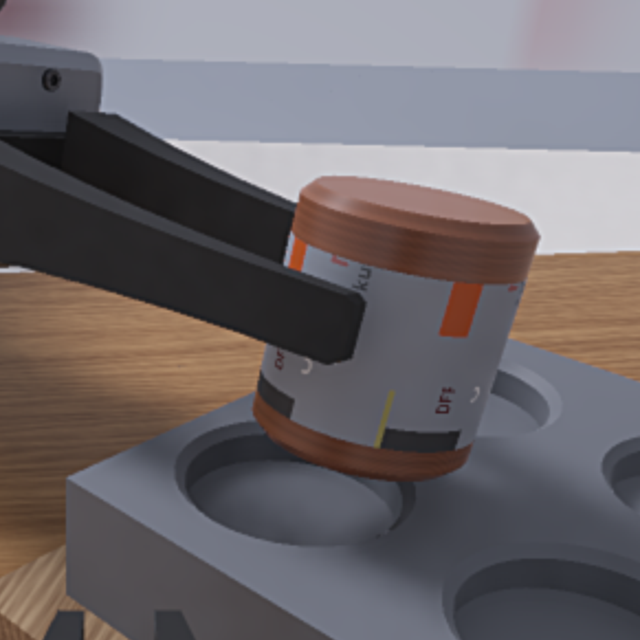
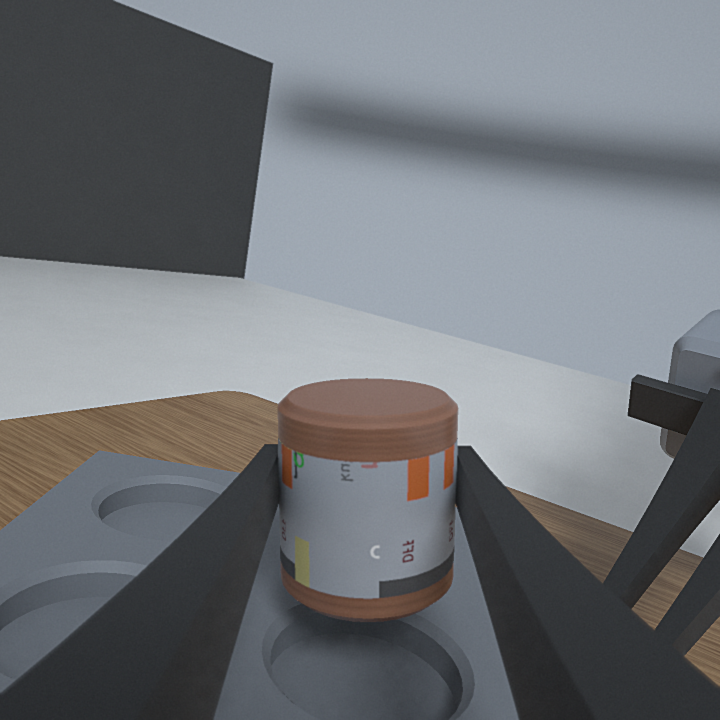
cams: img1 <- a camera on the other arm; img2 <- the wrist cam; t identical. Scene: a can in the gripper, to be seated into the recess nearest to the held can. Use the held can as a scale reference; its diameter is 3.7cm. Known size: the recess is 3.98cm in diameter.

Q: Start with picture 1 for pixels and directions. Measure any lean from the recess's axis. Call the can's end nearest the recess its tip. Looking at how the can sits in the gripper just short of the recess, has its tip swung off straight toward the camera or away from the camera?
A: Its tip has swung 8° toward the camera.
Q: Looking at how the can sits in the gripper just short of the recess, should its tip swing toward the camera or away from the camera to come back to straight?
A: Its tip should swing 8° away from the camera.
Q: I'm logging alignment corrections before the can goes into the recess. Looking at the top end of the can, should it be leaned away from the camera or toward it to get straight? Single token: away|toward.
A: toward
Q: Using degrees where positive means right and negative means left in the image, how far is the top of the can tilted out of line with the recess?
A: 5°
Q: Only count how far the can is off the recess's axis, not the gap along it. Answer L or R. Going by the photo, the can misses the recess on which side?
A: R
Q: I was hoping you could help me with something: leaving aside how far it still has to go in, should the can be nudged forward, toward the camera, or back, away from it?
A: back
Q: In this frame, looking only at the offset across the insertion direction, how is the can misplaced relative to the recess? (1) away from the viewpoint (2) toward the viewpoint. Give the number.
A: 2
